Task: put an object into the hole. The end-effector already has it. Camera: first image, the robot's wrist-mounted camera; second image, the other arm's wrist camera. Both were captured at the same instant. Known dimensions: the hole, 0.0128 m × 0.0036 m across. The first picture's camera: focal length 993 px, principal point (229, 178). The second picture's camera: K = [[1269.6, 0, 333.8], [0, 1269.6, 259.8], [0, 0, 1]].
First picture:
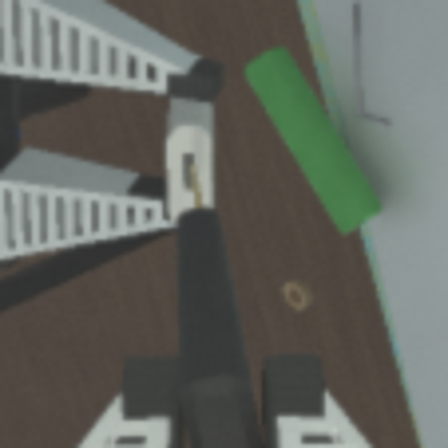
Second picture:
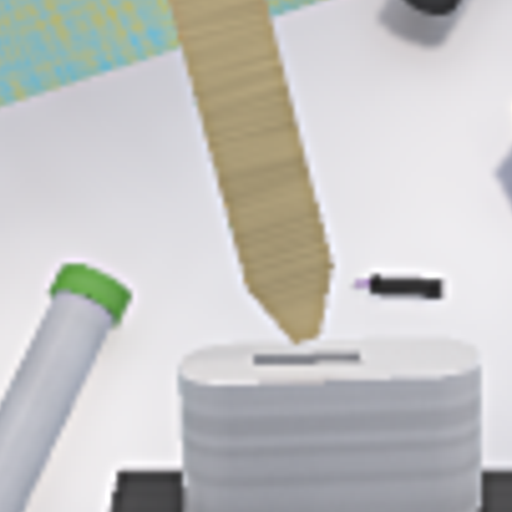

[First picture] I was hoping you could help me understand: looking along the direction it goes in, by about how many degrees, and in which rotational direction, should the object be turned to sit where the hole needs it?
10.2° clockwise
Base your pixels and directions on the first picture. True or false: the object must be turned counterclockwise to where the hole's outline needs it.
False
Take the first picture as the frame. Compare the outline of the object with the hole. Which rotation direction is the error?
Counterclockwise
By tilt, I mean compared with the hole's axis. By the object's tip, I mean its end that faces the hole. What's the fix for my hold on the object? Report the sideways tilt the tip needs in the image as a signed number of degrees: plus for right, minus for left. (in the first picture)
1.9°
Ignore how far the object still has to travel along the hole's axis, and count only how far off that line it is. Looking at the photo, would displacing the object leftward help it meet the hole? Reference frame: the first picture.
Yes
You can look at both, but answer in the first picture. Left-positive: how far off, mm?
-2.1 mm
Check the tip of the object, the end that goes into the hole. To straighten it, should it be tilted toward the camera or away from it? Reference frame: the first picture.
Toward the camera
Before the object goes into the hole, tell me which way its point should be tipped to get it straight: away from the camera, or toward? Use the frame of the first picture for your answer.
Toward
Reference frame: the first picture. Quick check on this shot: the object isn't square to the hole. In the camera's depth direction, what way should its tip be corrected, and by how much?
Toward the camera, 12.7°
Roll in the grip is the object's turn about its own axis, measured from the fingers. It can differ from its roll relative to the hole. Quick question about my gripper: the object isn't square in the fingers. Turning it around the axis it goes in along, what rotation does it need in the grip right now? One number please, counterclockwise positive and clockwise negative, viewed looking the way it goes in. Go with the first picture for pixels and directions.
-10.6°
